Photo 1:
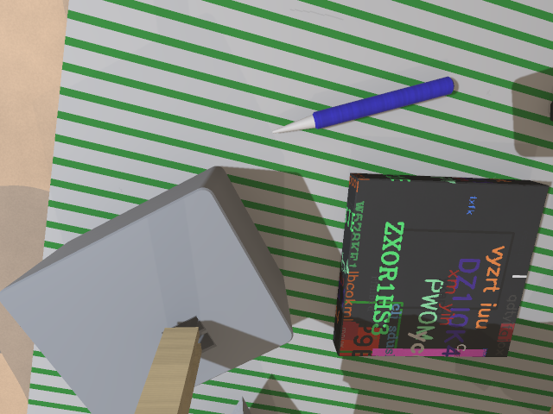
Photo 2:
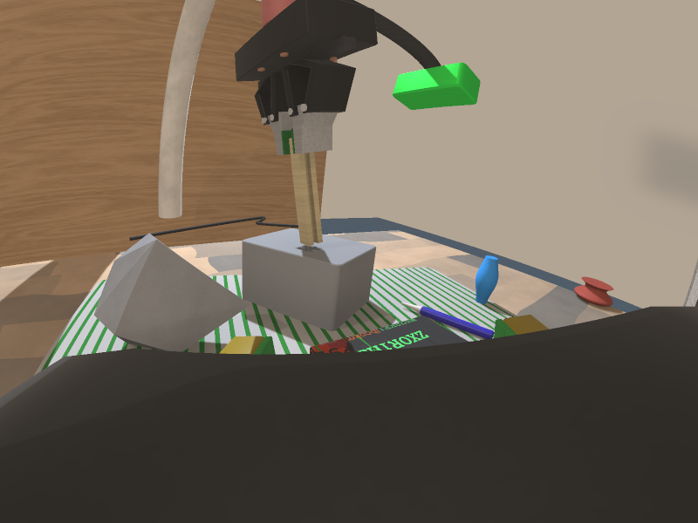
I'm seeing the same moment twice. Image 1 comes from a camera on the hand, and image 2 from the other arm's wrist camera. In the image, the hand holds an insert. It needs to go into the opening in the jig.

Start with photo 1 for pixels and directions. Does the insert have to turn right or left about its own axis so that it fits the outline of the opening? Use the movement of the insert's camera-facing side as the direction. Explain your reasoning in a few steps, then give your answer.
Across its tip, its midline runs from (167, 340) to (200, 339)
Matched to the opening, that would run from (169, 345) to (197, 334)
So it's rolled about 25° right
=> left
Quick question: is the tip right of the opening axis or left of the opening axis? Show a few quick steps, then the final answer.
Tip at (183, 339), opening at (189, 339)
Gap along the axis ≈ 3.8 mm
Pushed straight in, it lands at (185, 333)
Its miss has a component of 5.3 px left
Scale that way ≈ 2.74 px/mm
Offset = 5.3 / 2.74 = 1.9 mm
=> left
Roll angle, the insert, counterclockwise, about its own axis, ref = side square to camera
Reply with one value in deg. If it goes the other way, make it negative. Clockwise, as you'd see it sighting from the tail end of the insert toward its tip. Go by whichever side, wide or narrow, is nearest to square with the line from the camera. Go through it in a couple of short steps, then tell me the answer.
Across its tip, its midline runs from (167, 340) to (200, 339)
Square to the camera, that would run from (167, 336) to (199, 343)
So it's rolled about 19° counterclockwise
=> +19
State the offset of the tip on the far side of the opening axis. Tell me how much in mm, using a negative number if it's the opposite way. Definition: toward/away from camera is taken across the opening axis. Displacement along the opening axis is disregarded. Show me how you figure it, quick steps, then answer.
Photo 1: tip at (183, 339), opening at (189, 339)
Photo 2: tip at (311, 242), opening at (309, 248)
Let g be the gap along the axis, d the offset away from photo 1's camera, and s the offset to the right in photo 1
s ≈ -1.9 mm
In photo 1 it looks 0.6 mm out along the axis: 0.58 g + 0.81 d + 0.01 s = 0.6
In photo 2 it looks 4.3 mm out along the axis: 0.96 g - 0.07 d - 0.26 s = 4.3
Solving: g = 3.8 mm, d = -2.0 mm
=> -2.0
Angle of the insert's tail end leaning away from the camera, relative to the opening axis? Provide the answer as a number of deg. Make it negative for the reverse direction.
+11
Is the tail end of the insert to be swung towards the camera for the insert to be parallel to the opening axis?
yes
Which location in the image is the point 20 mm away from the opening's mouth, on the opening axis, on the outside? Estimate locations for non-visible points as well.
(178, 377)
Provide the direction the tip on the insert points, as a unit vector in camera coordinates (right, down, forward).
[-0.01, -0.44, 0.90]
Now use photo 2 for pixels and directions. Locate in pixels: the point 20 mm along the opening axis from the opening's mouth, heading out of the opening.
(311, 220)
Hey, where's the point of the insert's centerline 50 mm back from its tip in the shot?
(304, 173)
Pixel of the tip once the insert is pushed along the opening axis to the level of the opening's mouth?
(311, 247)
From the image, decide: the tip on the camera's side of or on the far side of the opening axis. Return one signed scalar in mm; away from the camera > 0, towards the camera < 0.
+2.4
